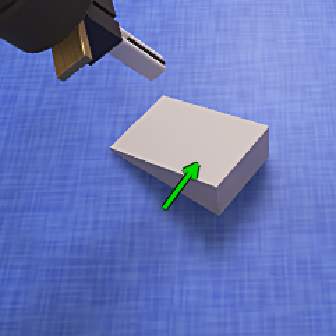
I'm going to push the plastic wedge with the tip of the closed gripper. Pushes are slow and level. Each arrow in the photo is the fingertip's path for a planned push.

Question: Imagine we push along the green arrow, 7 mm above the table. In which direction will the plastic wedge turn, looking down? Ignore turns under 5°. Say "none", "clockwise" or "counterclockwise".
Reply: none
